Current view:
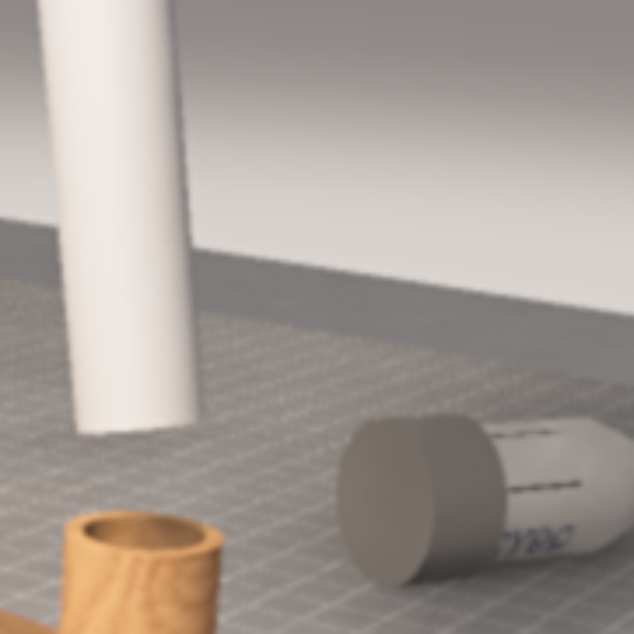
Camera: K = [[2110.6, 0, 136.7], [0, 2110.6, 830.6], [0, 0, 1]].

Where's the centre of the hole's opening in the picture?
(144, 532)
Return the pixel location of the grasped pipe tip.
(141, 426)
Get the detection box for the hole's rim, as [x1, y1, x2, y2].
[81, 515, 206, 551]
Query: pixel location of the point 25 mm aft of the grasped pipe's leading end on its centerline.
(114, 99)
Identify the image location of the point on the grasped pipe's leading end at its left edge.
(77, 431)
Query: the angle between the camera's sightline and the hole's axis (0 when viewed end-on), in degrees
74°
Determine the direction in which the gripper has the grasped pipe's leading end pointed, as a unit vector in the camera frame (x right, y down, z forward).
[0.08, 0.97, 0.23]
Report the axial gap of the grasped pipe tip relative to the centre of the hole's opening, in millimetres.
10 mm
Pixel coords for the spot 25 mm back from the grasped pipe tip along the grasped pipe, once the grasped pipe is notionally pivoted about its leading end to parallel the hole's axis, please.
(161, 98)
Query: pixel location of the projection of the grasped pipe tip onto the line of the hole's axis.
(151, 412)
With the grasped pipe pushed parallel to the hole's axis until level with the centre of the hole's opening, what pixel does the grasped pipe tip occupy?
(133, 549)
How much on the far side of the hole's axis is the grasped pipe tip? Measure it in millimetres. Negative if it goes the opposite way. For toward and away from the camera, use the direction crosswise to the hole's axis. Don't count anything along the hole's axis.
-5
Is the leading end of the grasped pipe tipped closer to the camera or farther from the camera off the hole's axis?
closer
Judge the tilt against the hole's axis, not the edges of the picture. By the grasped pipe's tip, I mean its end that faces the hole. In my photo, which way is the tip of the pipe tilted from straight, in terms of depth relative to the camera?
Toward the camera
